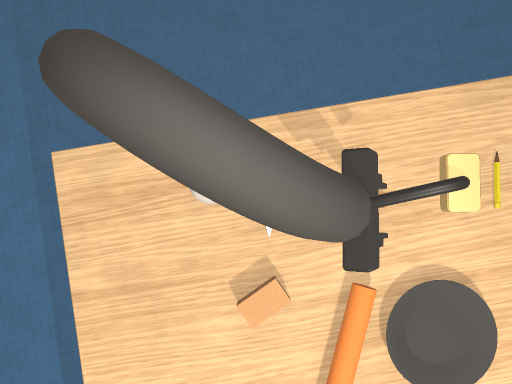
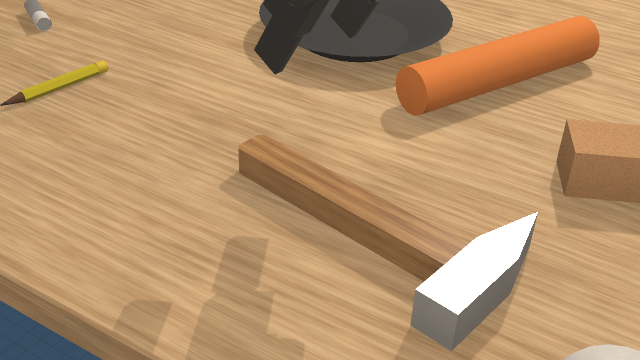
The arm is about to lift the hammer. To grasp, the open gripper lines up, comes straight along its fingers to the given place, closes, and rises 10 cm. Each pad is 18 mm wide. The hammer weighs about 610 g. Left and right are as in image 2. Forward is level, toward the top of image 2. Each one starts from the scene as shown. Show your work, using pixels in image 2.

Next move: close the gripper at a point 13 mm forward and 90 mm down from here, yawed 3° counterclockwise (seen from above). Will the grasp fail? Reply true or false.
Open fingertips: (276, 166) and (332, 130)
Their height above the table: 14 mm
Way in: a finger hits the hammer at (287, 171).
Answer: true

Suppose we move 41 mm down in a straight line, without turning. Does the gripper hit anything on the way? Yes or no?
Path of the gripper's tip: (307, 42) to (306, 97)
Height above the table: 105 mm to 64 mm
Nothing is in the way.
Answer: No

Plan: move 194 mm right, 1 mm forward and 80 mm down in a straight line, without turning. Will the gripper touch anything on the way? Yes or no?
Path of the gripper's tip: (307, 42) to (577, 151)
Height above the table: 105 mm to 25 mm
After 169 mm, a finger hits the box at (567, 120).
Answer: Yes

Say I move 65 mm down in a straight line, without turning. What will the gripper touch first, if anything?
Path of the gripper's tip: (307, 42) to (305, 127)
Height above the table: 105 mm to 40 mm
Nothing is in the way.
Answer: Nothing
